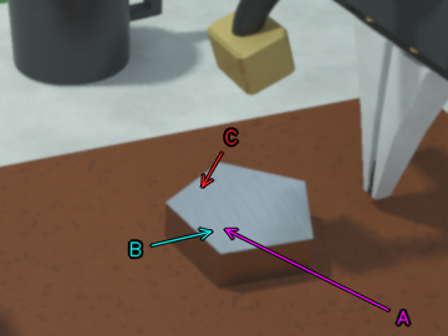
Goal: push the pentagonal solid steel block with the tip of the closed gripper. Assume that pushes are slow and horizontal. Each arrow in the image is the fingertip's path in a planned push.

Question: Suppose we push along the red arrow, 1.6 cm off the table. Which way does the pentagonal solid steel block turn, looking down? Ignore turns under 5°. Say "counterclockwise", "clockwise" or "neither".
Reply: counterclockwise
